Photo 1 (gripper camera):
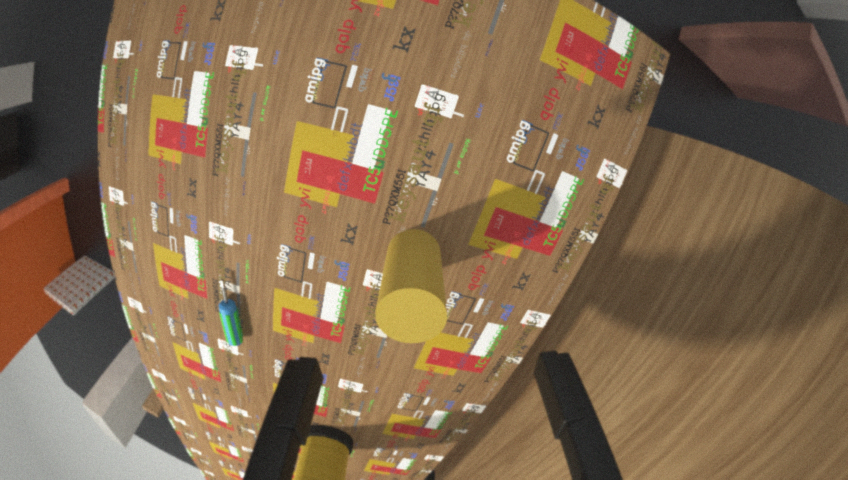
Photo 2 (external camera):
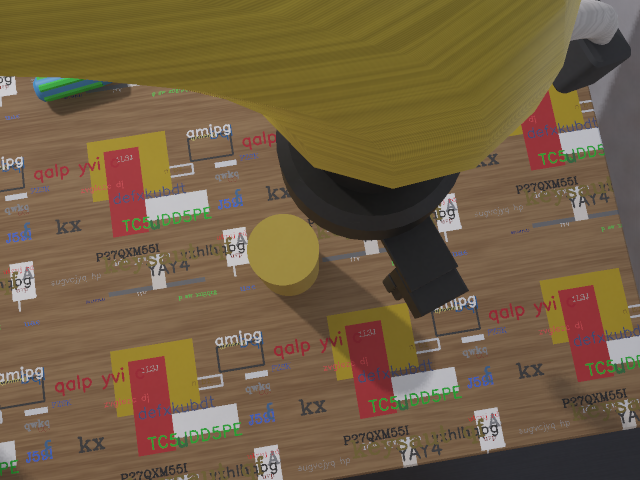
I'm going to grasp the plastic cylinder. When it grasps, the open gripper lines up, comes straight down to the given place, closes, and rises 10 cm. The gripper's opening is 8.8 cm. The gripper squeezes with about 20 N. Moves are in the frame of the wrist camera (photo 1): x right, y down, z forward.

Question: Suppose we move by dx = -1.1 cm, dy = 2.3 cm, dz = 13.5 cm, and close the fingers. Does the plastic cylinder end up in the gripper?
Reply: No

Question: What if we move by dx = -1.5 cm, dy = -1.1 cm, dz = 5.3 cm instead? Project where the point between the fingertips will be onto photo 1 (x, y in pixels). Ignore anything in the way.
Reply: [399, 314]

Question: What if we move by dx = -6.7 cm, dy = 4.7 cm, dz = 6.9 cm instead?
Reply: [324, 389]

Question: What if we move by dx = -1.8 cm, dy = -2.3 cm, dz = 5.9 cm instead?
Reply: [395, 289]

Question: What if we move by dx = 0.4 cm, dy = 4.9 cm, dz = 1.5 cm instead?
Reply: [435, 446]

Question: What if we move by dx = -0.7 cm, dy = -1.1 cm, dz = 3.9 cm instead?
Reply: [412, 321]

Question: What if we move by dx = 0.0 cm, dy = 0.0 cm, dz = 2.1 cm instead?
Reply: [427, 352]

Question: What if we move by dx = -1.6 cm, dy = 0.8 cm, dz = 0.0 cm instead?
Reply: [388, 387]

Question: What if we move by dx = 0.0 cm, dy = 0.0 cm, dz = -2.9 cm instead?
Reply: [429, 405]
